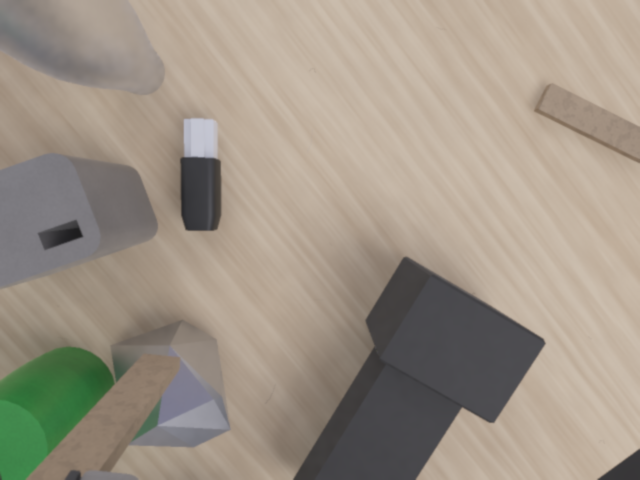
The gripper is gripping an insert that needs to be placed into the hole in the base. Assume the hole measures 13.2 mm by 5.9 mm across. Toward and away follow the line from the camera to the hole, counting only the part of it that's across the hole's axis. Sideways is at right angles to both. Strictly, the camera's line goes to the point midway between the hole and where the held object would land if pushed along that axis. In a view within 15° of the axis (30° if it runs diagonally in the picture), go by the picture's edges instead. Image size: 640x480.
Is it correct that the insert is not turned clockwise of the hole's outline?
No
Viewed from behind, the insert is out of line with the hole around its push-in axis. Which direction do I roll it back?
Counterclockwise
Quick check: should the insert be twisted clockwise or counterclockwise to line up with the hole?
counterclockwise
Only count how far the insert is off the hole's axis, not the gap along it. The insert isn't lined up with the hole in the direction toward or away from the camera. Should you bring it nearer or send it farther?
Farther
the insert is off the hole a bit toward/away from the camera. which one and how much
toward, 10 mm
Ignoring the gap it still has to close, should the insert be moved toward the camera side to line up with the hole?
No
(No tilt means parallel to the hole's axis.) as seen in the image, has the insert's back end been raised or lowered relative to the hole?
it's been lowered.
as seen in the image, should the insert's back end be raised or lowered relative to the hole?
it should be raised.
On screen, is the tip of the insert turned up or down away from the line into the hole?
up
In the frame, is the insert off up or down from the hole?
down
